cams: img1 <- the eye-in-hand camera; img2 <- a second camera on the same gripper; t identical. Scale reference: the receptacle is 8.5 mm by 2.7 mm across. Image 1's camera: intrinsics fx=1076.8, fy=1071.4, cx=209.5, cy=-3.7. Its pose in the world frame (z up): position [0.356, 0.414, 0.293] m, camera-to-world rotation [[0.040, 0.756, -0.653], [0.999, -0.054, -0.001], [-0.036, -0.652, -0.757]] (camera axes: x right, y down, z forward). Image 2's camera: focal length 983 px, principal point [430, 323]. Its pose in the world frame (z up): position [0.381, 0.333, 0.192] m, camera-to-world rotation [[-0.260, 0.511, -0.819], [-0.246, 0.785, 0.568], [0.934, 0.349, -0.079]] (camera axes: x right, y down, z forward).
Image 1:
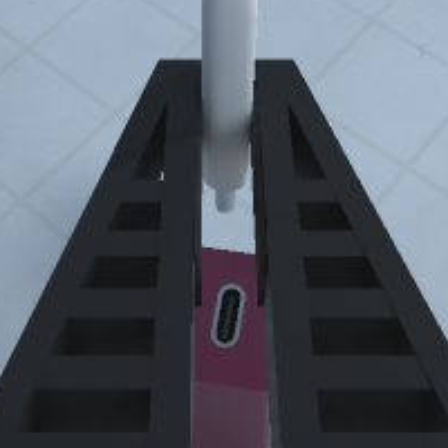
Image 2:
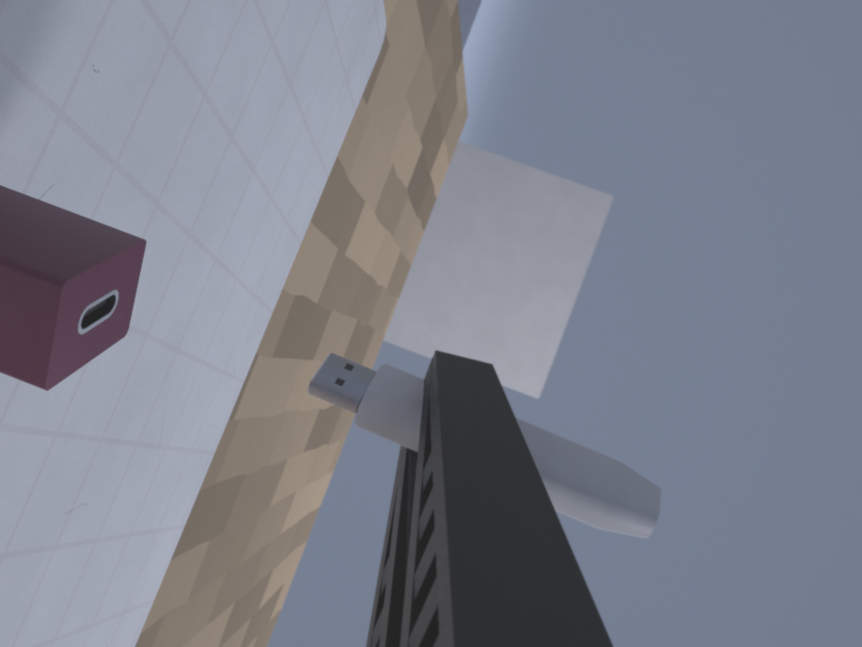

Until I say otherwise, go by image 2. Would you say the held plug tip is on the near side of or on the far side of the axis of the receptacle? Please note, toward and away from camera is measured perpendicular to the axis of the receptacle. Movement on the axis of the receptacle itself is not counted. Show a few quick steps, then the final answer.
Image 2: tip at [318, 372], receptacle at [98, 311]
Image 1: tip at [224, 185], receptacle at [228, 315]
Let g be the gap along the axis, d the offset away from image 2's camera, and s the offset downward in image 2
s ≈ -2.8 mm
In image 2 it looks 27.9 mm out along the axis: 0.93 g + 0.38 d = 27.9
In image 1 it looks 0.5 mm across the axis (right is positive): 0.65 d + 0.76 s = 0.5
Solving: g = 28.3 mm, d = 4.0 mm
Answer: Far side
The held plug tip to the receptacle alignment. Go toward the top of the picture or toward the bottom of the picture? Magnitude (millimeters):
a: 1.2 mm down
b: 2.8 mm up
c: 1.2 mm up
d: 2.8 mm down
d
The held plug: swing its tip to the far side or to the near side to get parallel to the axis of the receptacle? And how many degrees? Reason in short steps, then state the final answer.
If it were straight, the held plug would be seen about 80° from end-on
It's seen about 81° from end-on
Its rear end leans 81 - 80 = 1° to the far side, so its tip points to the near side
Answer: 1 deg to the far side
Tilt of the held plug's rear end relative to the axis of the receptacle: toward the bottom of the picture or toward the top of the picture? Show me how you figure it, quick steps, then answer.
Tip at [318, 372]
30 mm back along its center line: [534, 462]
If it were straight, that would be at [537, 455]
The difference has a component of 7.6 px toward the bottom of the picture
At about 7.89 px/mm, that's 7.6 / 7.89 = 1.0 mm
Its rear end leans asin(1.0 / 30) = 2° that way, so its tip points toward the top of the picture
Answer: Down
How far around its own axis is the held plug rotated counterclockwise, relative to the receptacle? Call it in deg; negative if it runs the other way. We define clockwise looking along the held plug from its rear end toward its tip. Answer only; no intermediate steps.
+10
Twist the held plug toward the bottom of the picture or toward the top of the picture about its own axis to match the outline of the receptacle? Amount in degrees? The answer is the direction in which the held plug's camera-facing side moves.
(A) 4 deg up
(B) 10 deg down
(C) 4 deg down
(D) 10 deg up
D
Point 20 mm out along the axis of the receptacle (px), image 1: [224, 251]
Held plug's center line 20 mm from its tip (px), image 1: [226, 97]
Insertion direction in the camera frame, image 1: [0.04, 0.65, 0.76]
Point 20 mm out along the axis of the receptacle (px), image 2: [242, 366]
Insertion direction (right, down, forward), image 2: [-0.93, -0.35, 0.08]
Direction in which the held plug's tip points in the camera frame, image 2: [-0.92, -0.38, 0.06]
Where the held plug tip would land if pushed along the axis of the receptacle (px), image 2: [118, 295]
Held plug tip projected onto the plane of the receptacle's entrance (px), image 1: [229, 284]
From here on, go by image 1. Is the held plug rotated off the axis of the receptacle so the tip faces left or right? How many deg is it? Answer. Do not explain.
2 deg left
